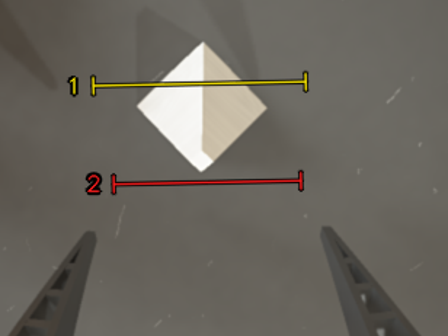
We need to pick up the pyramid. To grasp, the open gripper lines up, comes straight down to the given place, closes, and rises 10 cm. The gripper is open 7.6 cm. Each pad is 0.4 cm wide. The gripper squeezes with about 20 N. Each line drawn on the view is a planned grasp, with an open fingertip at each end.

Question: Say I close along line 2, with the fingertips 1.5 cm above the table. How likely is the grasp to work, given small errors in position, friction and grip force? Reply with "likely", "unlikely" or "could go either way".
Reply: unlikely
